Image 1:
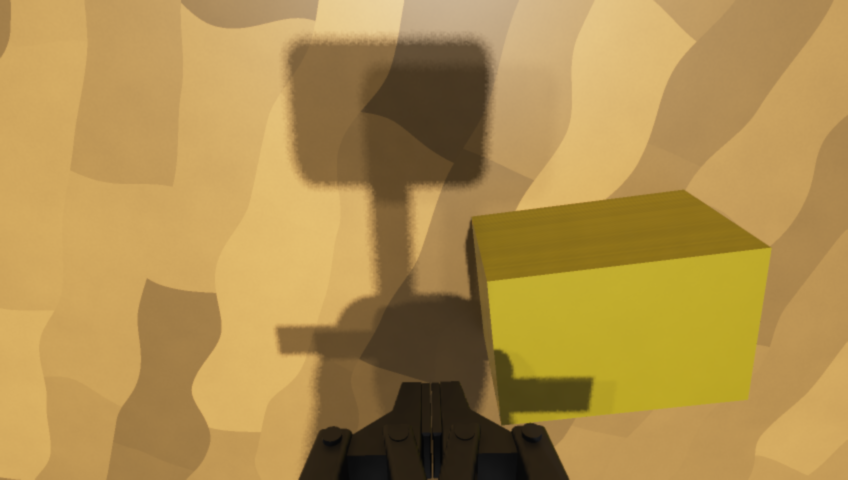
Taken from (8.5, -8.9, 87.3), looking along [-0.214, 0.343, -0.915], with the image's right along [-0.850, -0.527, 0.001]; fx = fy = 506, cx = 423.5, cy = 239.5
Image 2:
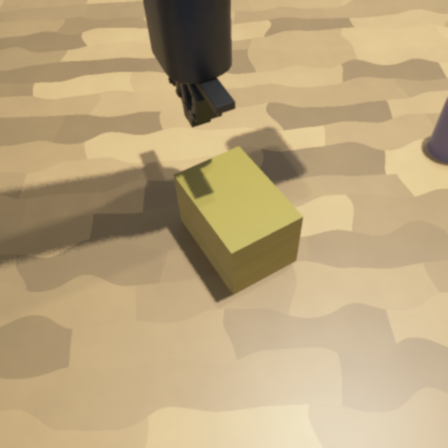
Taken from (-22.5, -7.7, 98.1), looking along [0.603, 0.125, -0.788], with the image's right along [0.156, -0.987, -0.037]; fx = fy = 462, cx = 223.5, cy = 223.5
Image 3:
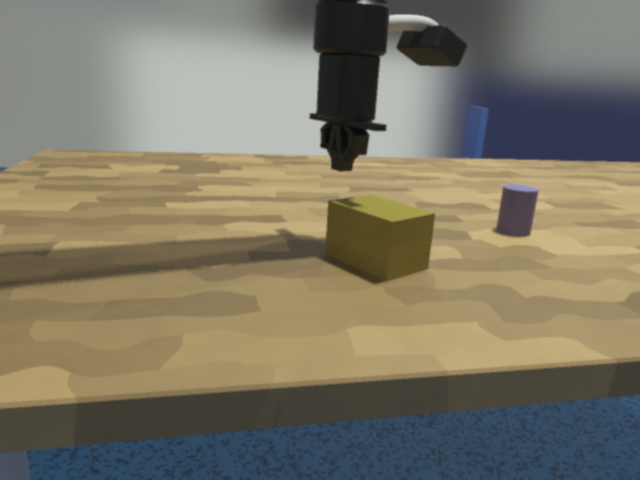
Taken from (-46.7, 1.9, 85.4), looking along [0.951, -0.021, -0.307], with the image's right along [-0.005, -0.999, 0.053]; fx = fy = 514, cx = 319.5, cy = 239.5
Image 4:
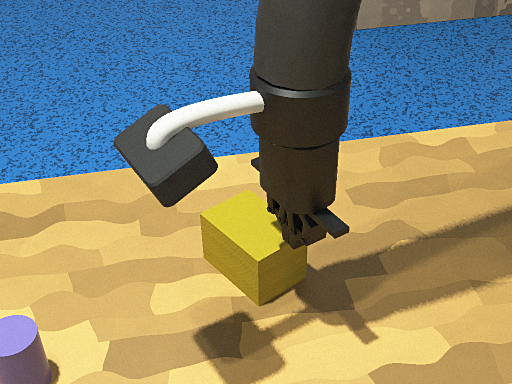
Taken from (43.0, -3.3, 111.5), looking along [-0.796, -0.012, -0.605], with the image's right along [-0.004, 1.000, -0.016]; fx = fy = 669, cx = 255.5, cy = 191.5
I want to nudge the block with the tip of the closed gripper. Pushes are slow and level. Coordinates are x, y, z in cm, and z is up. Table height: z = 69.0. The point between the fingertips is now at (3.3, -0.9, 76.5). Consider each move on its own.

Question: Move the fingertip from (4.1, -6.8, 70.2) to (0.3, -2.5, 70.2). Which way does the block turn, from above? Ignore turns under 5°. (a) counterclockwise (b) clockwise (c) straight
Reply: a

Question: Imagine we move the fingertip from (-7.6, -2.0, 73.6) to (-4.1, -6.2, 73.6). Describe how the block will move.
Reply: It slides, and turns counterclockwise by about 35° (seen from above).

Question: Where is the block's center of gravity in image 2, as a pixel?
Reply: (236, 218)

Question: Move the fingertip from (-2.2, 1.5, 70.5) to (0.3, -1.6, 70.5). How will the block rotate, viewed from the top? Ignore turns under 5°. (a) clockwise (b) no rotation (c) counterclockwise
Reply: a

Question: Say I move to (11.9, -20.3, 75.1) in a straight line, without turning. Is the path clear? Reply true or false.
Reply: true

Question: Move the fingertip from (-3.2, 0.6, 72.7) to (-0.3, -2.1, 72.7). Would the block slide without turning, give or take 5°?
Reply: No

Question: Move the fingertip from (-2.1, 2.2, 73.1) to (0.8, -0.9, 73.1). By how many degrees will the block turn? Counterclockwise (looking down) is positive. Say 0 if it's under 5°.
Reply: -24

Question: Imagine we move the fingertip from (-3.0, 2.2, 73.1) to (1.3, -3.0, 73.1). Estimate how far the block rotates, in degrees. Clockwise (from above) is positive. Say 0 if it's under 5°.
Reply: 43

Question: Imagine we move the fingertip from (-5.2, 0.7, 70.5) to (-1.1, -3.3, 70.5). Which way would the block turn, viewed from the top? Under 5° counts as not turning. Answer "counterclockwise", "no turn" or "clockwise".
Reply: clockwise

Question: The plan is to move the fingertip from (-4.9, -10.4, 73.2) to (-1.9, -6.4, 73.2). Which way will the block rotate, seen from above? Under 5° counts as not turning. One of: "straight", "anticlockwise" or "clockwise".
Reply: anticlockwise

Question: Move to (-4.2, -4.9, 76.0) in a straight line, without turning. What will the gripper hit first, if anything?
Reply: Nothing

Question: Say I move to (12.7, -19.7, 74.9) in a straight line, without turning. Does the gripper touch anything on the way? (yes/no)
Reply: no

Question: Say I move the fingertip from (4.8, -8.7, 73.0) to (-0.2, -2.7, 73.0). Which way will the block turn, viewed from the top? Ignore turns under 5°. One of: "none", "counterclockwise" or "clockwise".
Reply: counterclockwise

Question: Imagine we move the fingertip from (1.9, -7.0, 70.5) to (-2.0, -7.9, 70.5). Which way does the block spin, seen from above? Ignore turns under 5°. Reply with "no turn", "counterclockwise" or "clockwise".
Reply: clockwise
